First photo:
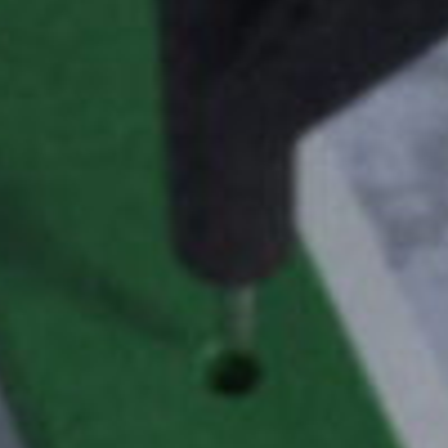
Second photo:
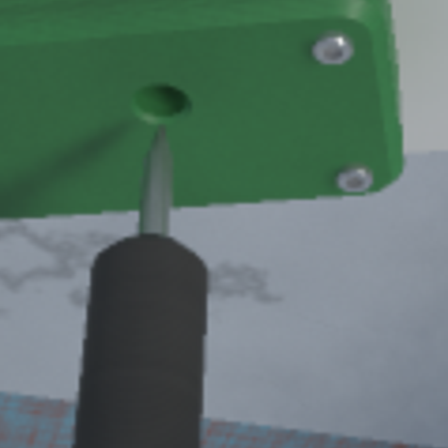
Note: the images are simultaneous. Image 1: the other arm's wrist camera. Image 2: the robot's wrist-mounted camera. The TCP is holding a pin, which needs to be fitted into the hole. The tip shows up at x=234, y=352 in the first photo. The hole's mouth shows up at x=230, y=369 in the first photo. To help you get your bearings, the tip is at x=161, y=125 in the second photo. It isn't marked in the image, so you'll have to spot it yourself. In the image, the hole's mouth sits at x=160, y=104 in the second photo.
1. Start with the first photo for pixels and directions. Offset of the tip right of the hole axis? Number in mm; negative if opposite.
0
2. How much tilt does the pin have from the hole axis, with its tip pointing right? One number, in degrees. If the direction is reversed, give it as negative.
0
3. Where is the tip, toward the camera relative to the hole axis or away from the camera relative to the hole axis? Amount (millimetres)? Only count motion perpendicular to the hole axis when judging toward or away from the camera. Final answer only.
0 mm
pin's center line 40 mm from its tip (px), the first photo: x=229, y=63
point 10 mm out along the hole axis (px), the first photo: x=229, y=308
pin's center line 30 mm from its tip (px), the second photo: x=141, y=381
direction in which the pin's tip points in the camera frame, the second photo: [0.04, -0.75, 0.66]
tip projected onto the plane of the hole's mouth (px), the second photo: x=163, y=102
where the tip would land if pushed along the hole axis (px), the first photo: x=234, y=371
